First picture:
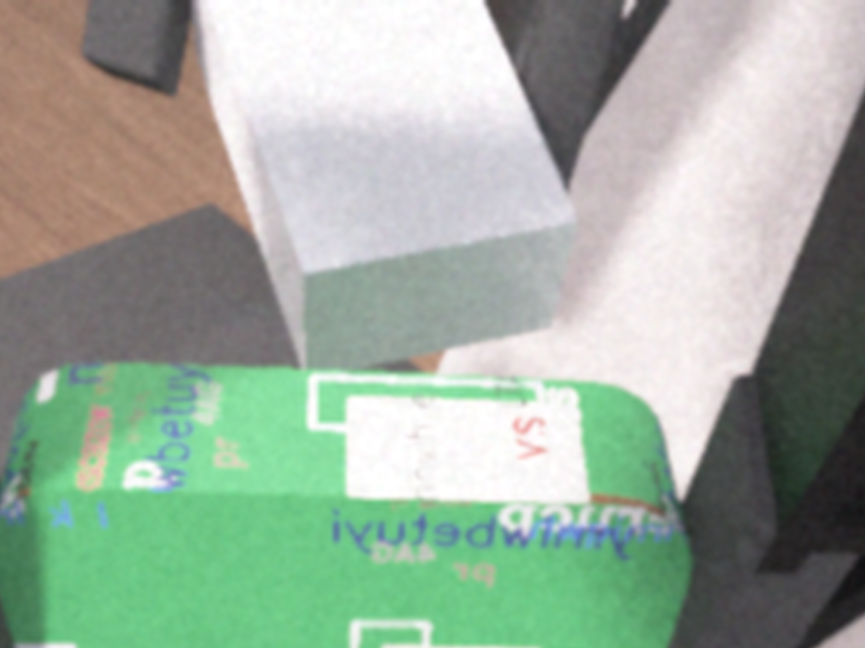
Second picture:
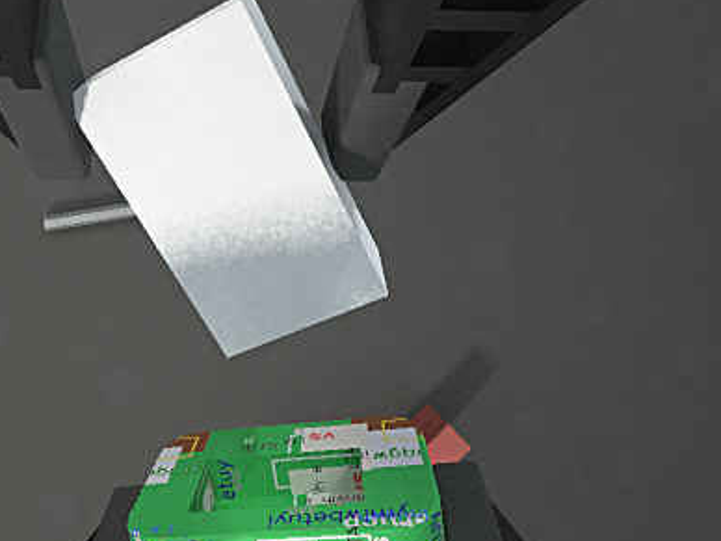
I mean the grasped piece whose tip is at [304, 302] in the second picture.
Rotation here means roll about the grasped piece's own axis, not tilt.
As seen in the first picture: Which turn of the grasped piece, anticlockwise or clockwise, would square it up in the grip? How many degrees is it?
Clockwise, 9°
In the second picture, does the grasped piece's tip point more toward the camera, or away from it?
Away
